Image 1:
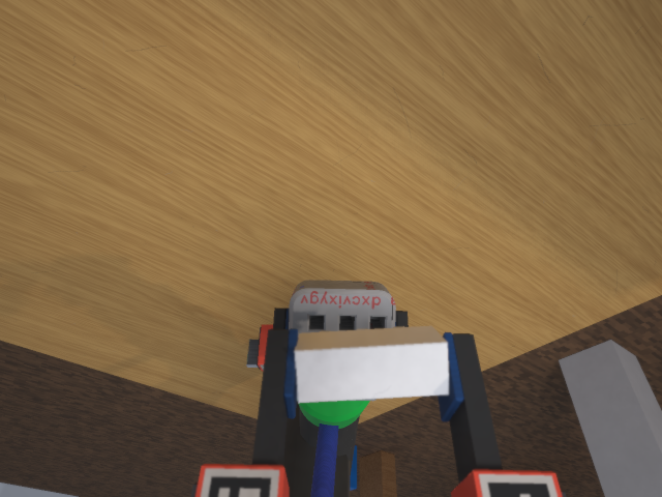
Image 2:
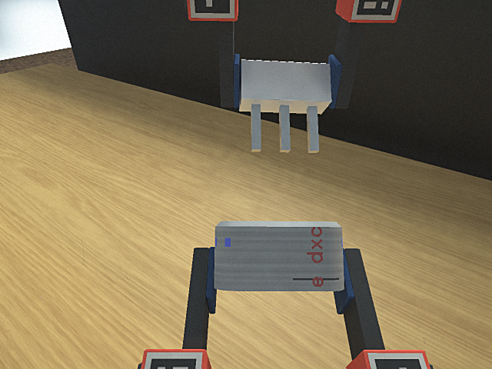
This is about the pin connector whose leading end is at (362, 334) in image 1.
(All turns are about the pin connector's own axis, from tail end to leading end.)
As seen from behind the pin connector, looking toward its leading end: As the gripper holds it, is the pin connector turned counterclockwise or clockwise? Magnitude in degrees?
Counterclockwise, 5°
